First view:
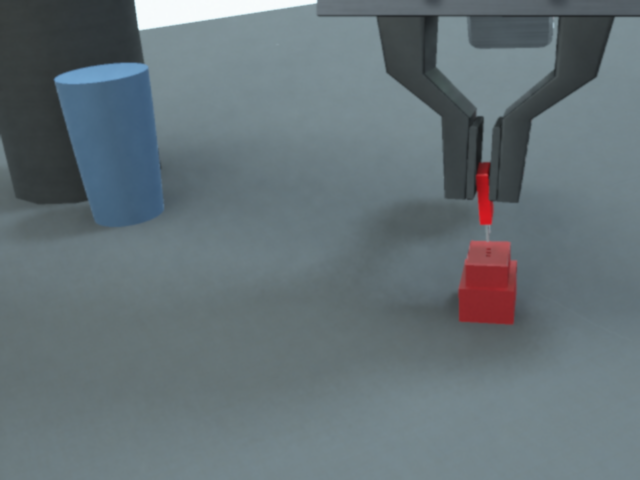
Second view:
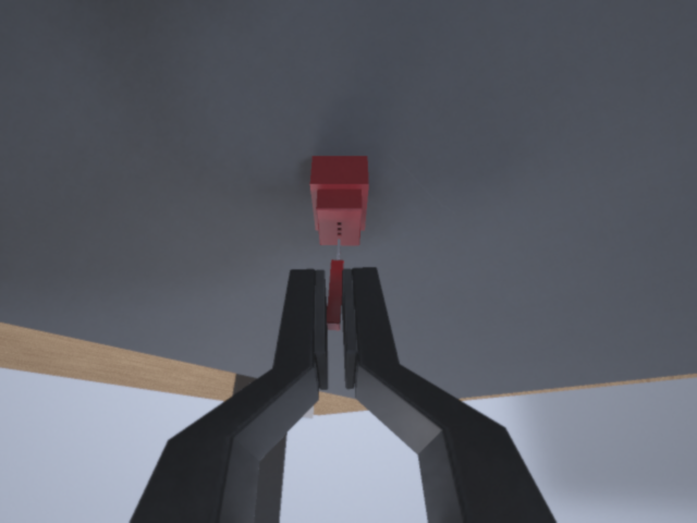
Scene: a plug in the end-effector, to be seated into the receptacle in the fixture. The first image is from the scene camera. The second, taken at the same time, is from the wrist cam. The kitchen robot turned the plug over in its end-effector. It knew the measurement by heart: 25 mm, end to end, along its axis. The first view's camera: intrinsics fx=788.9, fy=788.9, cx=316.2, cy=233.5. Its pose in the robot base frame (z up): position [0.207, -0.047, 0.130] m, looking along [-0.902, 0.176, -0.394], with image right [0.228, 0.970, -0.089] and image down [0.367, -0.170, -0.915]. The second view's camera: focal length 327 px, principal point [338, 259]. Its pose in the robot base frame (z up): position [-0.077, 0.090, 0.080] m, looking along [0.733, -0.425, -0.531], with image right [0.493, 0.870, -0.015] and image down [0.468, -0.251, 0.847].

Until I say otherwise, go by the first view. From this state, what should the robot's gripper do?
Tilt the plug's back end 4° to the right and 8° further from the camera, pivoting on its tip. Then slide it straight in.

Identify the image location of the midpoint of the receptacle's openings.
[488, 252]

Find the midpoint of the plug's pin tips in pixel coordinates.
[488, 237]

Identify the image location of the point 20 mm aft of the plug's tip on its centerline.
[484, 181]

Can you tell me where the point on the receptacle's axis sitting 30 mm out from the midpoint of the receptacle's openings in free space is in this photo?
[488, 163]

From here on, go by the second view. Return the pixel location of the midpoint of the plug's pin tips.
[339, 243]

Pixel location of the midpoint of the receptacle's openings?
[339, 229]

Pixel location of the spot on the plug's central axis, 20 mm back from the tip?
[334, 309]

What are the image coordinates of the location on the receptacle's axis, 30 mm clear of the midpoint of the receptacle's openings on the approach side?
[337, 323]

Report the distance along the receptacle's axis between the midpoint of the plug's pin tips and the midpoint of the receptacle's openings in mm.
5.4 mm

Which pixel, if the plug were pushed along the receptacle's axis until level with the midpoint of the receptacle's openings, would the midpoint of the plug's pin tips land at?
[339, 229]

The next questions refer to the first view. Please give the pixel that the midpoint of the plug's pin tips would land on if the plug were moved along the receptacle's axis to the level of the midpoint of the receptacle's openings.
[488, 252]
